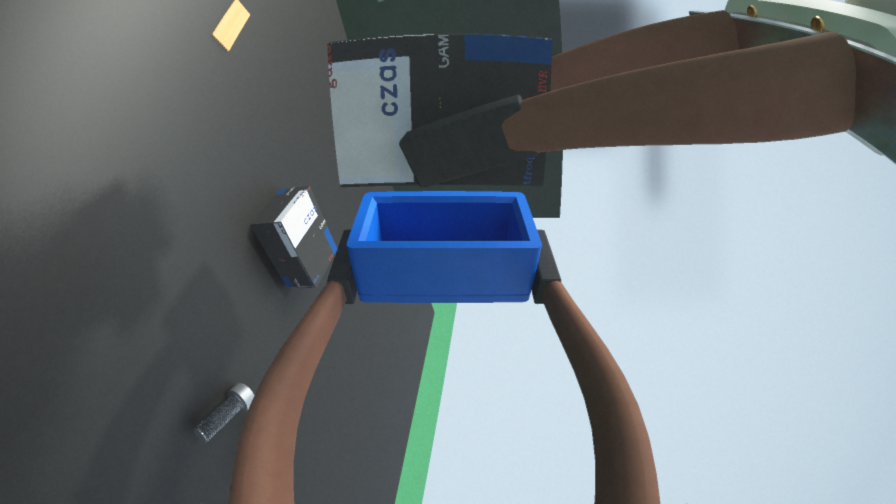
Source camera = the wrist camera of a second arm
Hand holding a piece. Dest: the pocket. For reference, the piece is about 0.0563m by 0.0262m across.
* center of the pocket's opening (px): (444,216)
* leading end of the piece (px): (441,171)
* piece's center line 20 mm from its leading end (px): (441,106)
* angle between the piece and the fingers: 70 deg
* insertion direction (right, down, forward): [0.00, 0.77, 0.64]
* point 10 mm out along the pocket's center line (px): (444,193)
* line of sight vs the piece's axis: 73 deg
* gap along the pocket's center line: 26.3 mm
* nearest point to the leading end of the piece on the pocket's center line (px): (444,152)
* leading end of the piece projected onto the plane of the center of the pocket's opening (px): (442,240)
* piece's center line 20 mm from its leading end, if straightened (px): (441,108)
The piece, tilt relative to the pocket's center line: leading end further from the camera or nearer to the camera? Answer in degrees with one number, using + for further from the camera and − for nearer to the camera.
-10
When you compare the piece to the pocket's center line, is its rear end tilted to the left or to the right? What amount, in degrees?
left, 1 deg
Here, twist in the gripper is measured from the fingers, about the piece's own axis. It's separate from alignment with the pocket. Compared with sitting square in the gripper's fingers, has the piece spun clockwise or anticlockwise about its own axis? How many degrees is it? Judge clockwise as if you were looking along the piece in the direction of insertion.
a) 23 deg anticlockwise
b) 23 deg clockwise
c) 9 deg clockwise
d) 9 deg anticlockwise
d
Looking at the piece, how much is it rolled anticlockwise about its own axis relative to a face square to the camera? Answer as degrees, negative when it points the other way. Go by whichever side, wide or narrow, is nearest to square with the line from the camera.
-2
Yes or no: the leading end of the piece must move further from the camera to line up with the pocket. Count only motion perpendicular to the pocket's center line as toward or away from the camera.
yes
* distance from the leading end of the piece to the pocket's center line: 15.1 mm
